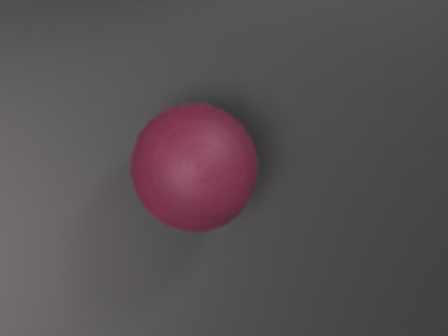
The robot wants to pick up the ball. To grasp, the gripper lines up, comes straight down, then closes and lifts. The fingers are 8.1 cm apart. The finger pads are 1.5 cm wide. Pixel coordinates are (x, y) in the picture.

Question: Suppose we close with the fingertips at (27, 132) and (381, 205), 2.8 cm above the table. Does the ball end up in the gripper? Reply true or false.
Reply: false
